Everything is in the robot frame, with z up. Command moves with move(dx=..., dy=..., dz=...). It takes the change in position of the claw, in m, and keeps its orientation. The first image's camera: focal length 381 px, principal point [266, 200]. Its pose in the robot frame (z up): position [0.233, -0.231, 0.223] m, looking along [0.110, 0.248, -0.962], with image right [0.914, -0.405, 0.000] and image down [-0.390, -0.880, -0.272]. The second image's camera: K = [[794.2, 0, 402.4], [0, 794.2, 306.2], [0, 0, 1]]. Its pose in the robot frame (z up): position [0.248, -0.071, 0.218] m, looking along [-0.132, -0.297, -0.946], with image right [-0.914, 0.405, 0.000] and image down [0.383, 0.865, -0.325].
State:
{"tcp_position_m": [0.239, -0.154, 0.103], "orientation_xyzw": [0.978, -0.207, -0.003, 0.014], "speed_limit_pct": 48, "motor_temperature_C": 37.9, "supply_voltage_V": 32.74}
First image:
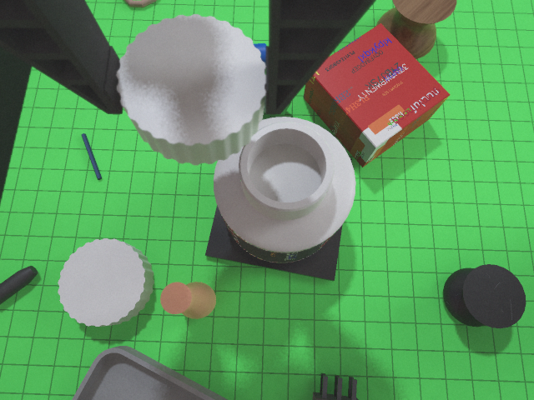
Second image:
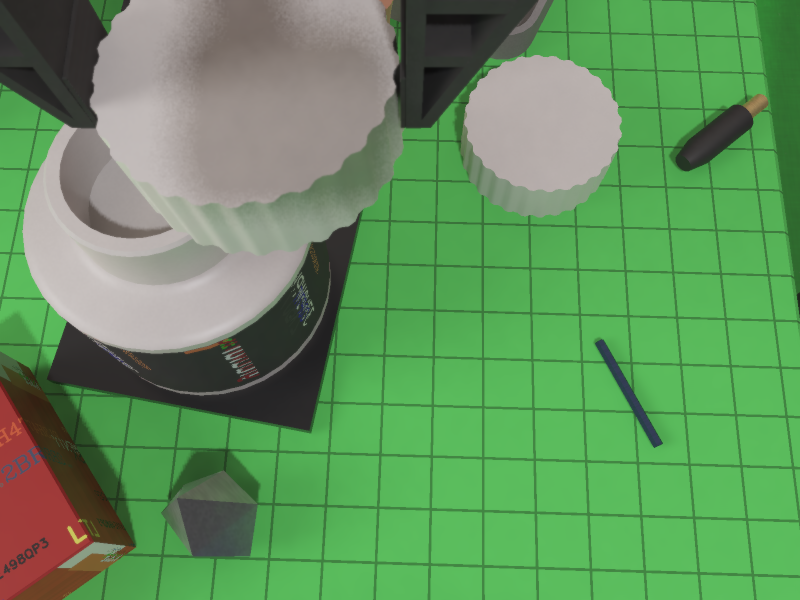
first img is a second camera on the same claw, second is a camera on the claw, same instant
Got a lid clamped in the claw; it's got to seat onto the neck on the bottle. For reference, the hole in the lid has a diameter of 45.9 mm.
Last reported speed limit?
48%
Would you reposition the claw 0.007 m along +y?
move(dx=0.000, dy=0.007, dz=0.000)
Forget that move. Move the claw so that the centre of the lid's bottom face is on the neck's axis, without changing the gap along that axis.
move(dx=0.027, dy=-0.025, dz=0.000)
